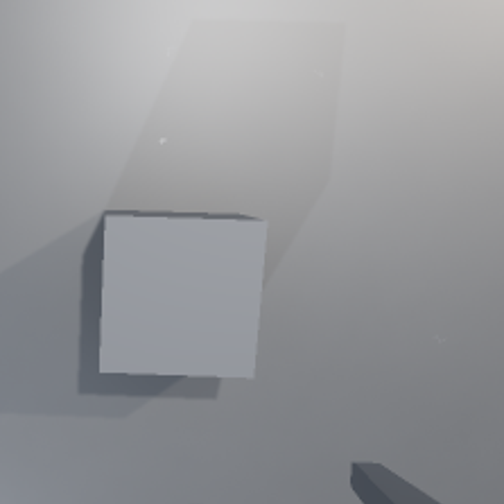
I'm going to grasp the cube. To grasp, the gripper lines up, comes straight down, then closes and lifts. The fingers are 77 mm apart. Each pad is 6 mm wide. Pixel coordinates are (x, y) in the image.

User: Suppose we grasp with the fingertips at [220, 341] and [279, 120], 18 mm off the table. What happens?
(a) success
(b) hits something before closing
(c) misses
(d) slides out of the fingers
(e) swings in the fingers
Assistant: b
